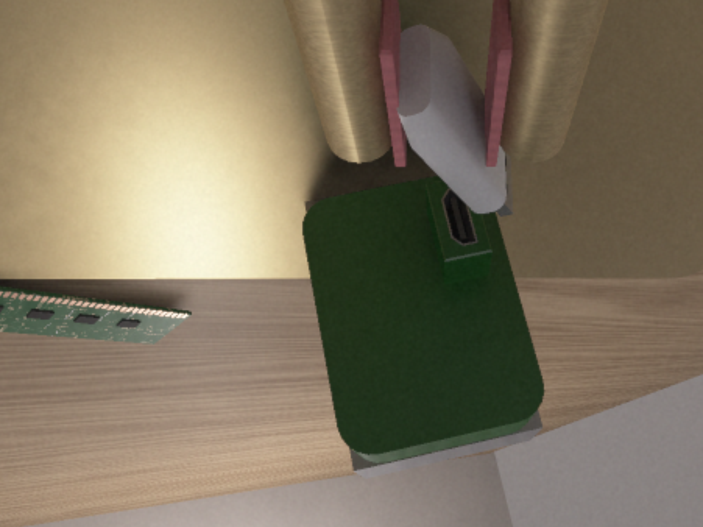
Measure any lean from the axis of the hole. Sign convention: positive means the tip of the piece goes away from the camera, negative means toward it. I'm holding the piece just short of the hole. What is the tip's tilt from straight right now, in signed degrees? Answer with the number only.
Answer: 8.6

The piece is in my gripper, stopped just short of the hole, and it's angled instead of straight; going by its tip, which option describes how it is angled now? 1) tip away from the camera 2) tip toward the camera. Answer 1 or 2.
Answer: 1

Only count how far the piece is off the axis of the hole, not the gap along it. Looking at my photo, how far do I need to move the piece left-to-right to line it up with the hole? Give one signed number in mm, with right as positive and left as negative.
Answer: -9 mm

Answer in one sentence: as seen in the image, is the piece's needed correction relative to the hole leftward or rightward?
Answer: Its needed correction is leftward.

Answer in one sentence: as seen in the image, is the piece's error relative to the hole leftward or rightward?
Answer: Its error is rightward.

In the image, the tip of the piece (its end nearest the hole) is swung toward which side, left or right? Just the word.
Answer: right

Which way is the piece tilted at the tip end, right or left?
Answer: Right

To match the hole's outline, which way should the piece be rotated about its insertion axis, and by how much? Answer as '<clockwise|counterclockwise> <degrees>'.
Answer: counterclockwise 12.9
